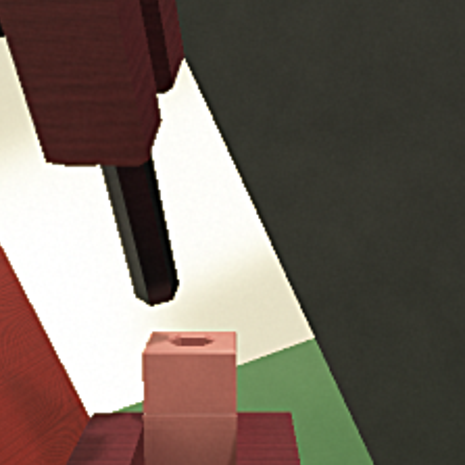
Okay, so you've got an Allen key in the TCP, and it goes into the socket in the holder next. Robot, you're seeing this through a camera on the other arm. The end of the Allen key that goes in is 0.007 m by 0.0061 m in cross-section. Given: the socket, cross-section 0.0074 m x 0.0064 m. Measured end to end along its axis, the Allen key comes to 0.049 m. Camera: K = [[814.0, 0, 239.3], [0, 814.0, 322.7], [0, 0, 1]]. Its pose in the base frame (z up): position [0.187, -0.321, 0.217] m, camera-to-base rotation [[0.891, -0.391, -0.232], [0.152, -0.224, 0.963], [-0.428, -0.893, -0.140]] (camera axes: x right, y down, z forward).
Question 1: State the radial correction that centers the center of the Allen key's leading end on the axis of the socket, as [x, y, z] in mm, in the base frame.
[4.5, 0.5, -2.2]
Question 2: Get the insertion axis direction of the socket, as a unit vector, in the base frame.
[-0.43, -0.01, -0.90]
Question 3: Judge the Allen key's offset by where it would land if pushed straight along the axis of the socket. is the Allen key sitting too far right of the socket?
no
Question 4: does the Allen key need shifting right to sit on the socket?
yes
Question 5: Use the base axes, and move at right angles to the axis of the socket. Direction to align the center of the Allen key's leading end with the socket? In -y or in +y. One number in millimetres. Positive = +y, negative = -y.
+0.5
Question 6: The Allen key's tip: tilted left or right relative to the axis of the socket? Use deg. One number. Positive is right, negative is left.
+8
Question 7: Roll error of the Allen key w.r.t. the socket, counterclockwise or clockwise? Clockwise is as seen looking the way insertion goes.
counterclockwise
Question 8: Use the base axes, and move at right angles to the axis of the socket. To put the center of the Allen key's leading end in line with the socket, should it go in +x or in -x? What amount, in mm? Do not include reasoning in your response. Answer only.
4.5 mm +x
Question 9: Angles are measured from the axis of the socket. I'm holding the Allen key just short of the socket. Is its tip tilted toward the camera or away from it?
Away from the camera.
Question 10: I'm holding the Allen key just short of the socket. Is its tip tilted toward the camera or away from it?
Away from the camera.
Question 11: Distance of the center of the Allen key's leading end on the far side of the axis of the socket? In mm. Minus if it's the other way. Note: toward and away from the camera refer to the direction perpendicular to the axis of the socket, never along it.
+0.7
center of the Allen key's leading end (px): [157, 292]
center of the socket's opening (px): [191, 339]
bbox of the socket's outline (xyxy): [168, 335, 214, 345]
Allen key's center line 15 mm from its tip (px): [139, 213]
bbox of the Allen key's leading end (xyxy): [139, 280, 176, 305]
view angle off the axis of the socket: 76°
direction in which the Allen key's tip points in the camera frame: [0.10, 0.70, 0.70]
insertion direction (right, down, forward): [0.00, 0.98, 0.22]
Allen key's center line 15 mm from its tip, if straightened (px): [155, 192]
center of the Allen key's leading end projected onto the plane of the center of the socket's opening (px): [159, 339]
